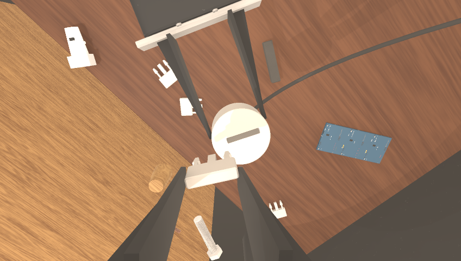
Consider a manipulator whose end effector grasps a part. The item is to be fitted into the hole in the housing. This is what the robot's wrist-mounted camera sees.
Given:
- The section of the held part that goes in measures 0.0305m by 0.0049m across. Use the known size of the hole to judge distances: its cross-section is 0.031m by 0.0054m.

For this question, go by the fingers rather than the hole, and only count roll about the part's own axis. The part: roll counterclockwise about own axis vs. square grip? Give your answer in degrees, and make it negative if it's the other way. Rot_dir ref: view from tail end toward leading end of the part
+13
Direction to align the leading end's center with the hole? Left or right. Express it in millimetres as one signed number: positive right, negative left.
+28.9
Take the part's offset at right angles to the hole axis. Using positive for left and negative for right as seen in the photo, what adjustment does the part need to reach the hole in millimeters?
-28.9 mm
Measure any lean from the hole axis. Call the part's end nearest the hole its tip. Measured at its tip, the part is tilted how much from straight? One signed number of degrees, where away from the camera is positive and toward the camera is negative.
+5°
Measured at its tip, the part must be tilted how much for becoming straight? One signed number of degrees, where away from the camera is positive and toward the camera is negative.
-5°
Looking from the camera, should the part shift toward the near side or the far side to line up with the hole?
Near side
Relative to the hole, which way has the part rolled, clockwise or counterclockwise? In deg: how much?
7° clockwise
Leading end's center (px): (212,157)
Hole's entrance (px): (243,135)
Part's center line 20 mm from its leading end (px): (212,166)
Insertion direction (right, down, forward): [-0.07, -0.29, 0.95]
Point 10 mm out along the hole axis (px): (244,139)
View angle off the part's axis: 19°
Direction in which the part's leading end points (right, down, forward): [-0.07, -0.22, 0.97]
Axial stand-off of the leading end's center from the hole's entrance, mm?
Can't tell exactly at this size: roughly 8 to 31 mm. A closer look would settle it.
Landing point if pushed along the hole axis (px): (212,146)
